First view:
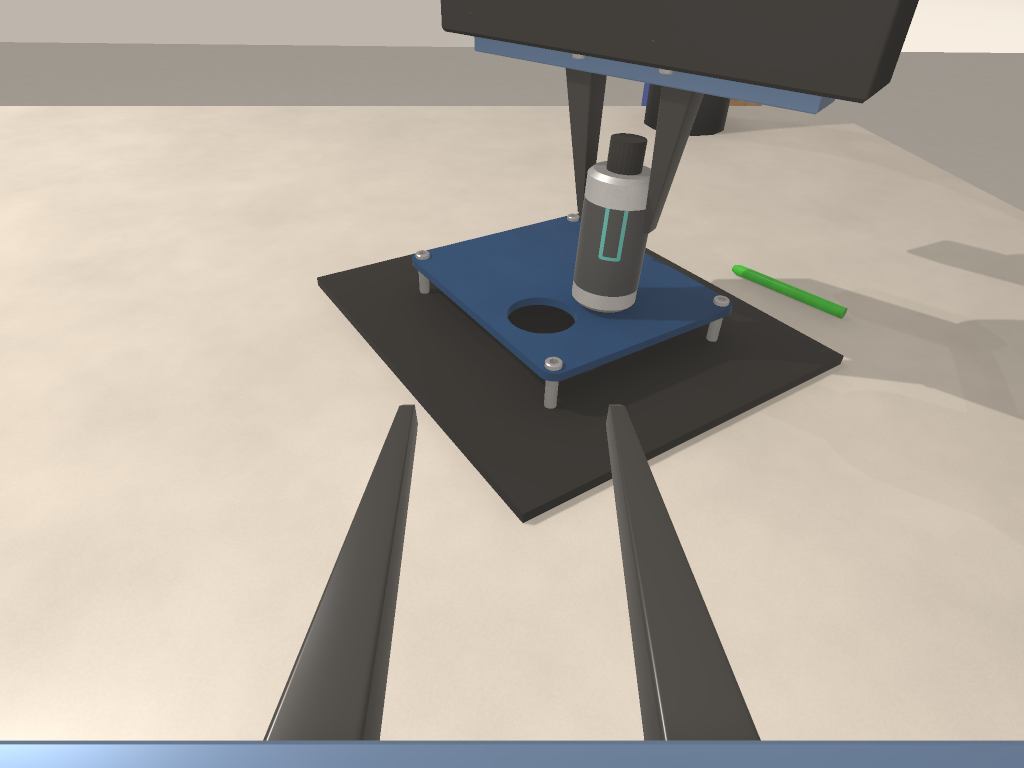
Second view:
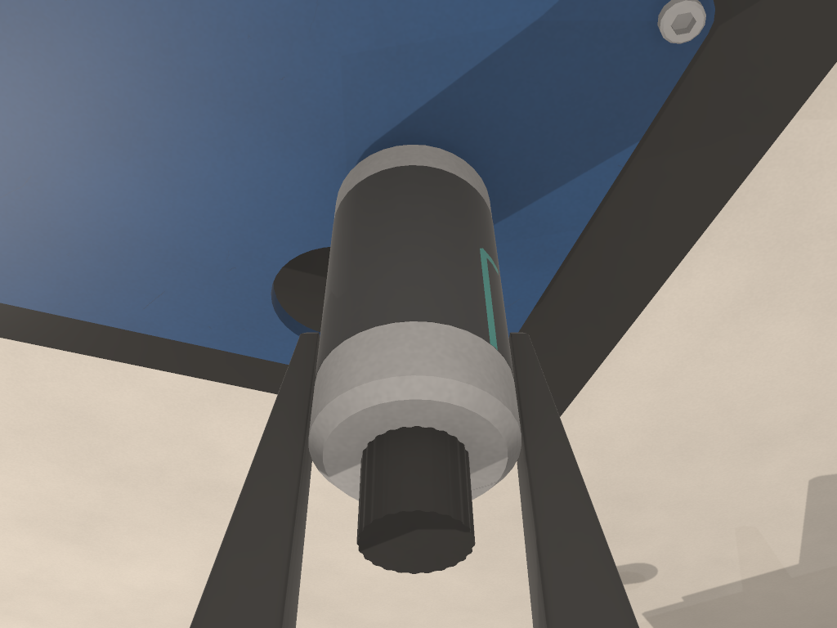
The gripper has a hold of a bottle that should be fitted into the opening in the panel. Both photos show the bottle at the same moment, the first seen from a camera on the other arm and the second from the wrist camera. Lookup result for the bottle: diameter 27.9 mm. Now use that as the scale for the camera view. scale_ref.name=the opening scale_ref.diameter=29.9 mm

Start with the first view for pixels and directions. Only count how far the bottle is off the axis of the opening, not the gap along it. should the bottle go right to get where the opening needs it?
no

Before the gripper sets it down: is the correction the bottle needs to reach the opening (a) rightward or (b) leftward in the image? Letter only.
b

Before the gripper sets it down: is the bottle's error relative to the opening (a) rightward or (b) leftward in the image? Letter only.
a

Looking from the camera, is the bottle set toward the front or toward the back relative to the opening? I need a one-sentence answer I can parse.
It is set toward the back.

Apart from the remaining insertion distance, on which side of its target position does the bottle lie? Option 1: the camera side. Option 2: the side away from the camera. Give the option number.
2

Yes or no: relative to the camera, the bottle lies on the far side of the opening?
Yes

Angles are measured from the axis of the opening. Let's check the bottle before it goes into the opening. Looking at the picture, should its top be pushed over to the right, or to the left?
Left

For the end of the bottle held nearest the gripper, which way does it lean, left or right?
right

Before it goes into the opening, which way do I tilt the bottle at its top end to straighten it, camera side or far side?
Camera side
